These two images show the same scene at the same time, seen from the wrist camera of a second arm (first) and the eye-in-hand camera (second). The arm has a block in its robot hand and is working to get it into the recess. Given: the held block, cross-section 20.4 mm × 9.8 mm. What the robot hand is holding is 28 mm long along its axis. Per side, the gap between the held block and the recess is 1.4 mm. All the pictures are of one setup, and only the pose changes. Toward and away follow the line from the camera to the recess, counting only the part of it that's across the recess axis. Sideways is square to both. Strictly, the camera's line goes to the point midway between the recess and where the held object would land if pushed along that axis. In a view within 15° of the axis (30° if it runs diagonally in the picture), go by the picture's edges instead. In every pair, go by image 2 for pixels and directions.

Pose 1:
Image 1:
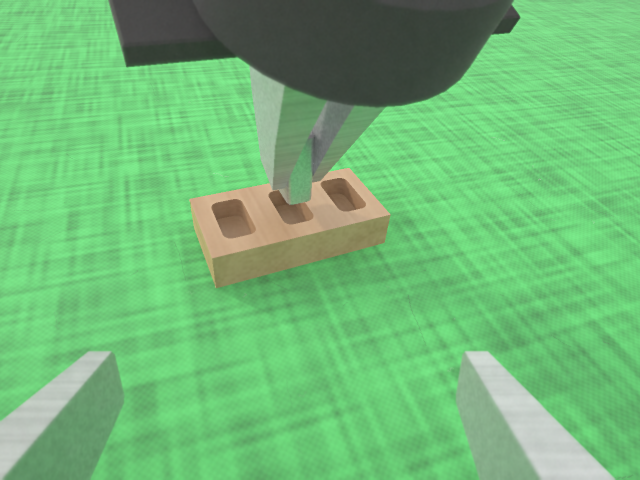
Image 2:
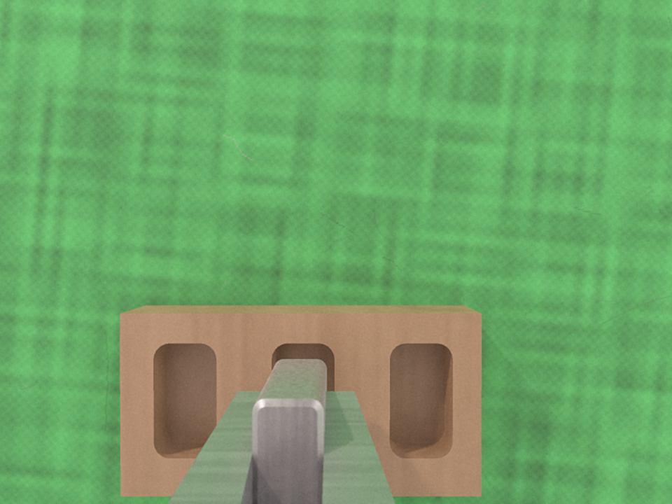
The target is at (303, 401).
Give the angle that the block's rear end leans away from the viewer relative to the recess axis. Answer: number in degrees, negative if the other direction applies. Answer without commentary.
0

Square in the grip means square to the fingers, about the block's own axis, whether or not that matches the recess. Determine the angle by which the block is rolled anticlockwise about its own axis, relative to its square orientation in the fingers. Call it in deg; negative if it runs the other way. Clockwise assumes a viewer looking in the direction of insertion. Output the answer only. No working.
0

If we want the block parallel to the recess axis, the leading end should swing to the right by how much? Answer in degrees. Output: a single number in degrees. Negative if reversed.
0

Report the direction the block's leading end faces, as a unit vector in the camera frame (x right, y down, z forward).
[0.00, -0.01, 1.00]

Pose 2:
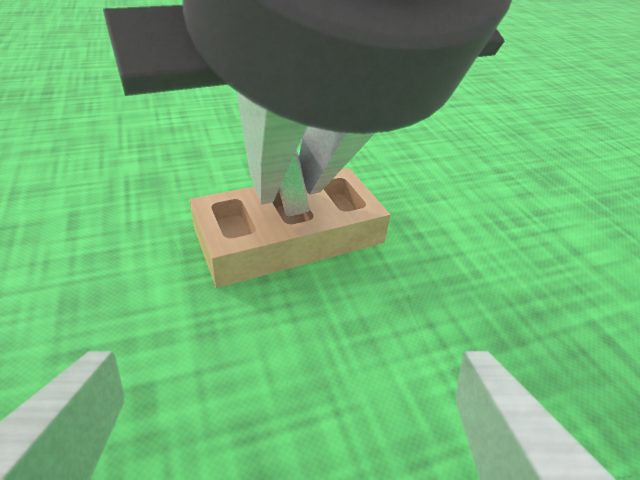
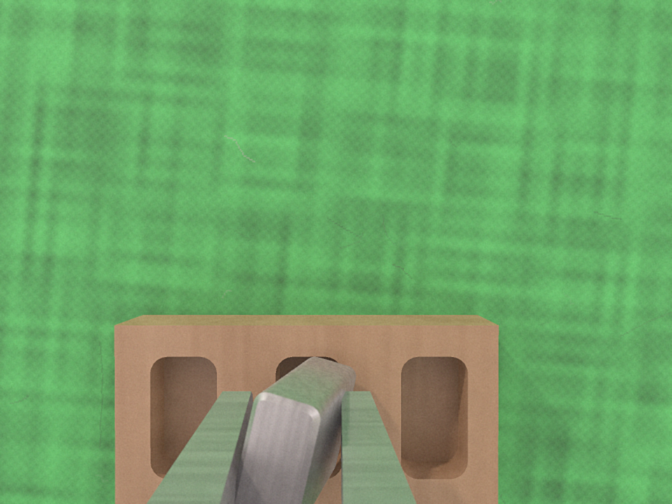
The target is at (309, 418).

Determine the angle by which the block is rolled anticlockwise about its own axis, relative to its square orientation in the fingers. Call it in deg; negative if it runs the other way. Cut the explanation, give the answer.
-13

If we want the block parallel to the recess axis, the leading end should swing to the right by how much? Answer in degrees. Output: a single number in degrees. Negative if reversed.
-13

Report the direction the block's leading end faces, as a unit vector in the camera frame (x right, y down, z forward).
[0.22, 0.00, 0.98]

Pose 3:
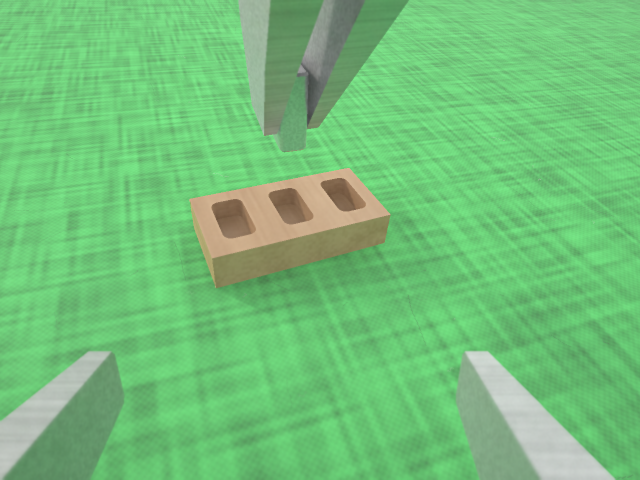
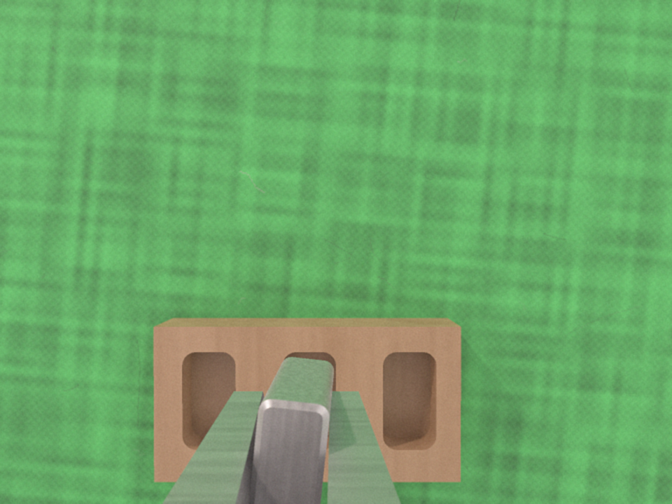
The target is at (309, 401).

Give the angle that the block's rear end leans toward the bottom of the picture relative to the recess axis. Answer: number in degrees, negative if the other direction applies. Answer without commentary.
1

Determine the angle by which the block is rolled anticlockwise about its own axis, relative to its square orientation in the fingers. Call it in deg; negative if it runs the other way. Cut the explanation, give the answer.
-6

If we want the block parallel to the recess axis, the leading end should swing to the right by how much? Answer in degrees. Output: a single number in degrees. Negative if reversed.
-1

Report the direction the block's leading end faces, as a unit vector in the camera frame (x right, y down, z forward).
[0.02, -0.03, 1.00]

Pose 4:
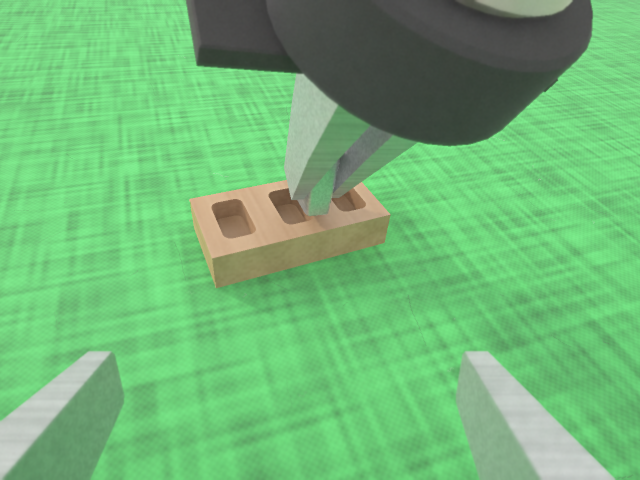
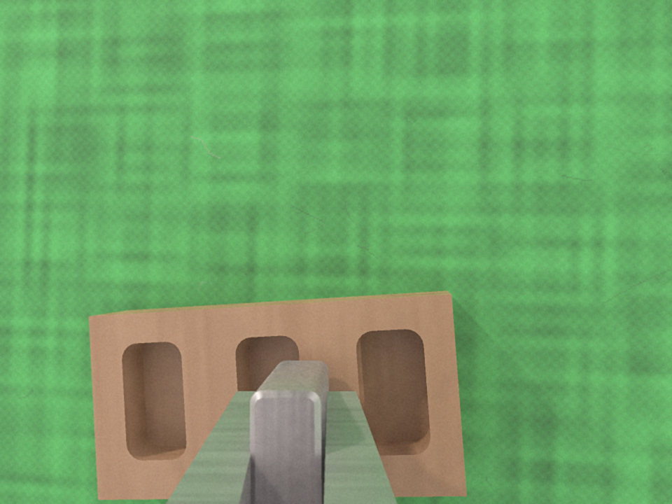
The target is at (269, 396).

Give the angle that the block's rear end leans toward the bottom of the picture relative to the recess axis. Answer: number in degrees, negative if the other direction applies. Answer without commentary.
-1

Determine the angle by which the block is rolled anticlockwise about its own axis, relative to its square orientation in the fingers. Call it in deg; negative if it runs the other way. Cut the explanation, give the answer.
0

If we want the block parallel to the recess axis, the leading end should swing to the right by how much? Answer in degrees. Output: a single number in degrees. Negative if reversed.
7

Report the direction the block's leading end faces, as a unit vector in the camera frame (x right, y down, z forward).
[0.03, 0.04, 1.00]

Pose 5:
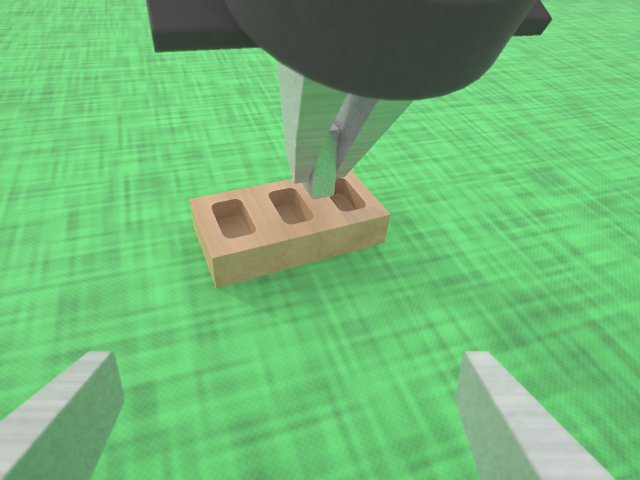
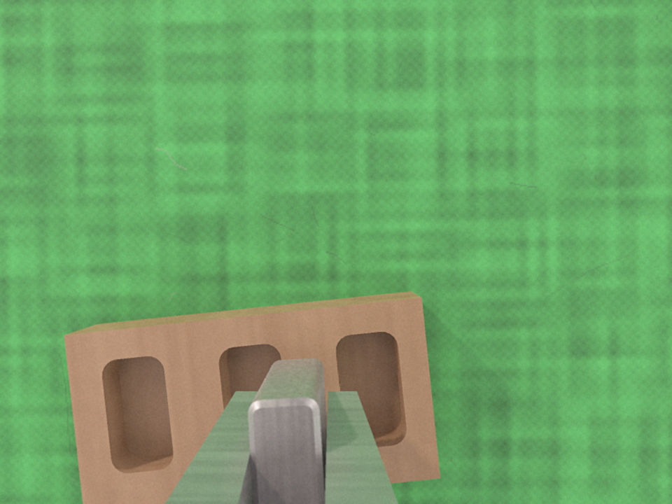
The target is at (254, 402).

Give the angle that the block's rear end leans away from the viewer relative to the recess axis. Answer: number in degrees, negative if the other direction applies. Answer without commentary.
0

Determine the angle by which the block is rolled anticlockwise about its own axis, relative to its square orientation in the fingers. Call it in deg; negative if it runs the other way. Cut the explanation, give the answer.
3

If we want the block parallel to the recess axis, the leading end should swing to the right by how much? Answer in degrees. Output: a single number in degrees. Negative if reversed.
0

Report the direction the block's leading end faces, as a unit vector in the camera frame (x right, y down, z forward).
[0.00, -0.01, 1.00]

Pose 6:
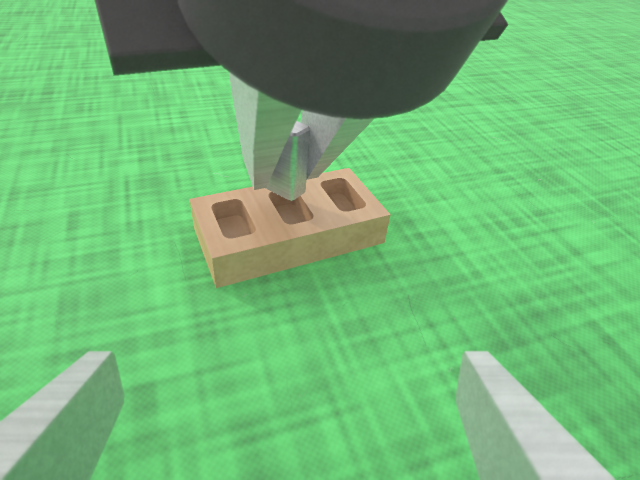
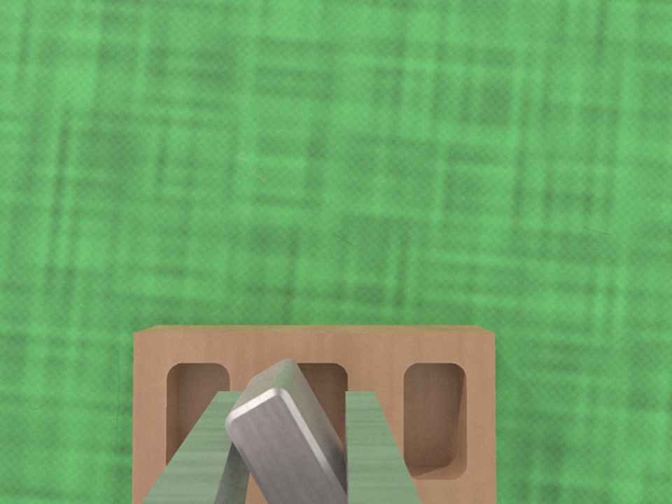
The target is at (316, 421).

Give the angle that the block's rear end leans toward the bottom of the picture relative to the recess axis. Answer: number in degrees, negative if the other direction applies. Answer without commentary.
-1

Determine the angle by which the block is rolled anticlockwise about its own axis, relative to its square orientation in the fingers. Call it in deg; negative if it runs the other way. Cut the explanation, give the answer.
30

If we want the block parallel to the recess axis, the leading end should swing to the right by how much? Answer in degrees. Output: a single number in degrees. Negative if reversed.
2

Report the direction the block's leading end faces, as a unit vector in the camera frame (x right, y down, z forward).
[-0.03, 0.04, 1.00]
